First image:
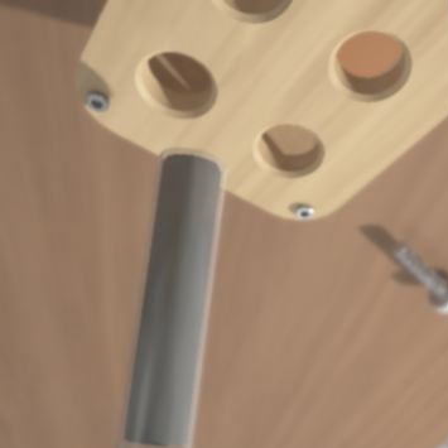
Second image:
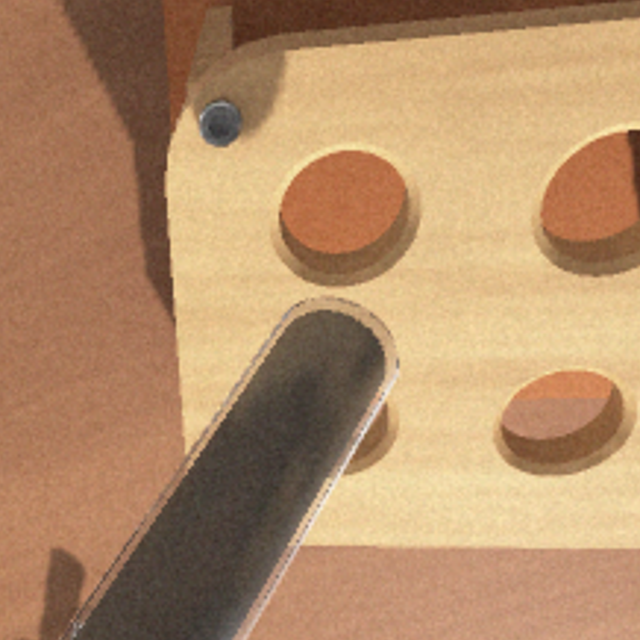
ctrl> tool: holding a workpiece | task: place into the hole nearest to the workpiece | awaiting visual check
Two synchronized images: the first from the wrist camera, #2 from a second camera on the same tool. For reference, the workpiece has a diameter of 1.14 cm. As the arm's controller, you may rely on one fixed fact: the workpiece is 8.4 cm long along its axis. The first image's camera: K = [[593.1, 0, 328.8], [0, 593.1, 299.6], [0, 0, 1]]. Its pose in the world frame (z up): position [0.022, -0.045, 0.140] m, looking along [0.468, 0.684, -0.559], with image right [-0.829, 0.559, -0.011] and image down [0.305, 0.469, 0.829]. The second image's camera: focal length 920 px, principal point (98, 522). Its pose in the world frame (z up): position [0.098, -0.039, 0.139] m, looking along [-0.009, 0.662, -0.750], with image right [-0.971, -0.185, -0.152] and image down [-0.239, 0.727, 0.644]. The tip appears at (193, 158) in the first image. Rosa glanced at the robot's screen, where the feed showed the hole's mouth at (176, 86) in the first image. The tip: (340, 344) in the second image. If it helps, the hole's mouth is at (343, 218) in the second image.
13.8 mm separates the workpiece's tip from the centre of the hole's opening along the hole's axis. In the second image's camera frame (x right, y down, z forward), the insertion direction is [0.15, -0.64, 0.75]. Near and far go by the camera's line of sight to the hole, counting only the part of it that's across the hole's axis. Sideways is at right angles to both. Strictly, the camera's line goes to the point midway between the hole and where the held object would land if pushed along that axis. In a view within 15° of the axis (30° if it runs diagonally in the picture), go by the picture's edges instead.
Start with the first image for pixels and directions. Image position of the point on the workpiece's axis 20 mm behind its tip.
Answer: (177, 275)
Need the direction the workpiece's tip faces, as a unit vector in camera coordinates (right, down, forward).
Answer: [0.11, -0.99, 0.11]
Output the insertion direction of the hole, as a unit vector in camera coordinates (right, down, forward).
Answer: [0.01, -0.83, 0.56]
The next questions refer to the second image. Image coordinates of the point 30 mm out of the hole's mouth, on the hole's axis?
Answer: (364, 385)
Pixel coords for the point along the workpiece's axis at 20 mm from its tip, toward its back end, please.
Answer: (238, 506)
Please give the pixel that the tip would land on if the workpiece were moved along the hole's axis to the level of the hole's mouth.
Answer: (334, 275)
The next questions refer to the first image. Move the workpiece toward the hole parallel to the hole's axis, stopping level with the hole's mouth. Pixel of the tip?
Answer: (204, 105)
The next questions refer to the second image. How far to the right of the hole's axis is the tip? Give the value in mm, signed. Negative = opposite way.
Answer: -1
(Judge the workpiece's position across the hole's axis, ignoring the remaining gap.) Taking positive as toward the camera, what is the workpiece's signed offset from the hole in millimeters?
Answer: -6 mm
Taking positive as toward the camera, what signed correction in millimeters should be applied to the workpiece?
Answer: +6 mm
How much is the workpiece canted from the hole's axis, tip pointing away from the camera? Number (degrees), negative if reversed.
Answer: -10
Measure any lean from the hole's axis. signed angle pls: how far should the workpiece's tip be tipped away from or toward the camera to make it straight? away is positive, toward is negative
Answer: +10°
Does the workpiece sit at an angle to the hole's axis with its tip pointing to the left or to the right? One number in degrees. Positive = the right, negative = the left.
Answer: +27
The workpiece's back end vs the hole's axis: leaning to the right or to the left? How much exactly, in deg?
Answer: 27° left
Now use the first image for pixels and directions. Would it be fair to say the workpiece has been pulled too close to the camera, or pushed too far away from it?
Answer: pushed
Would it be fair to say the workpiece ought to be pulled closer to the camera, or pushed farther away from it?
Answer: pulled
